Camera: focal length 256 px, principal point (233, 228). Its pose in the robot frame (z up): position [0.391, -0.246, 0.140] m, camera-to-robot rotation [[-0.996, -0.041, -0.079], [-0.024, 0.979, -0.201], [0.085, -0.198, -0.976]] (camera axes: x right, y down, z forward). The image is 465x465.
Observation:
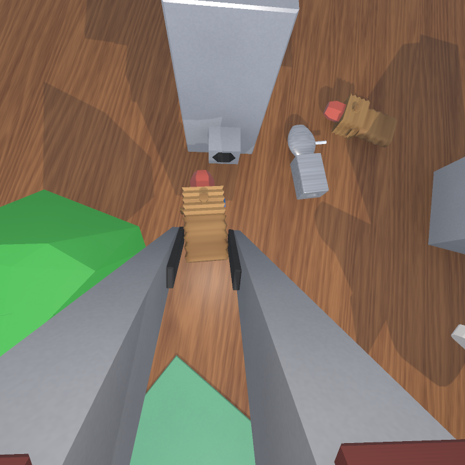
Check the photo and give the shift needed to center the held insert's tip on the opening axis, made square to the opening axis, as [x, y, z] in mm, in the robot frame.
[-10.7, -0.3, -0.3]

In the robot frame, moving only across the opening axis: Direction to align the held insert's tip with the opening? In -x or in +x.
-x

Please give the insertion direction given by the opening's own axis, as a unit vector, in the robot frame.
[0.03, -1.00, 0.00]

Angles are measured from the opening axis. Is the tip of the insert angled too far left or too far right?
Too far left

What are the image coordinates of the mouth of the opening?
(223, 157)

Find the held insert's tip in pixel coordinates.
(201, 173)

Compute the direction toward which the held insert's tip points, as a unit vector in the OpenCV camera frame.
[-0.09, -0.98, 0.19]

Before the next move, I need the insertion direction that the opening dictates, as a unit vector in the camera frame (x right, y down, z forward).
[0.00, -0.98, 0.20]

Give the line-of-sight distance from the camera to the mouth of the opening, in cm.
13.2 cm

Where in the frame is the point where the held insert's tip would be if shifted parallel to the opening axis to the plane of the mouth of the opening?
(202, 156)

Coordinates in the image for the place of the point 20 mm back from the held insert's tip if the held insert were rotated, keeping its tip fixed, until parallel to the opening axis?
(200, 213)

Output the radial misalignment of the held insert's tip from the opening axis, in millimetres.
11
